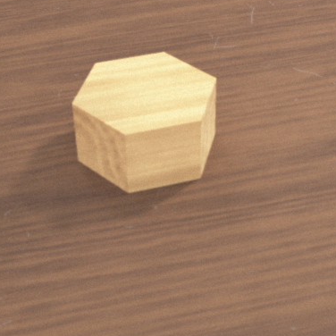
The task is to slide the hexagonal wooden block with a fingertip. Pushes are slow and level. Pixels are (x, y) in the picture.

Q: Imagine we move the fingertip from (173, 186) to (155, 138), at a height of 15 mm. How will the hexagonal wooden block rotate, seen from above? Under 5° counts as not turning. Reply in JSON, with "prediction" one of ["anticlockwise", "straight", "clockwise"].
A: {"prediction": "straight"}
